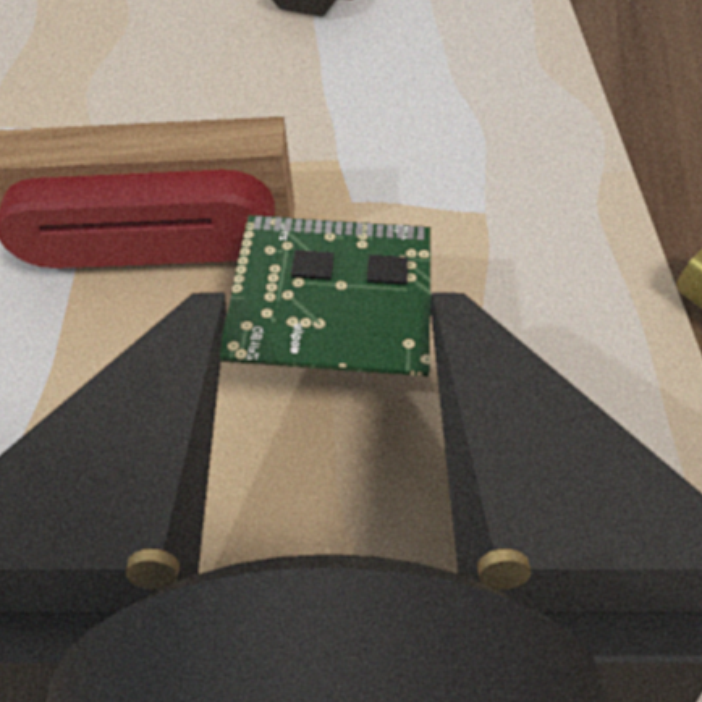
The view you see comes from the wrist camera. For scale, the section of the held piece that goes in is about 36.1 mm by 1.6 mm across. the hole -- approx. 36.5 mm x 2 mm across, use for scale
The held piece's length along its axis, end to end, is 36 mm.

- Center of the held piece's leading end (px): (339, 223)
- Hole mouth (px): (124, 226)
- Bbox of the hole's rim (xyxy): [37, 219, 211, 233]
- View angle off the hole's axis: 47 deg
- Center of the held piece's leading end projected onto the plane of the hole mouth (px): (339, 203)
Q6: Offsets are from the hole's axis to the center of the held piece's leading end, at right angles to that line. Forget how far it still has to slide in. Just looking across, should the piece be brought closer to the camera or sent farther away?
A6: farther away
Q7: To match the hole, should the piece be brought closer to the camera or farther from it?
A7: Farther
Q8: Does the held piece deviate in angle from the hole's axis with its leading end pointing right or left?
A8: Right
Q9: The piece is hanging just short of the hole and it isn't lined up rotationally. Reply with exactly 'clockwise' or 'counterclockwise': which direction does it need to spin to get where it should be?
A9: counterclockwise
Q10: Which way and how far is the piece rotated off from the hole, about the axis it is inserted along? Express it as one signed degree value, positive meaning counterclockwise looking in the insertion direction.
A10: -3°
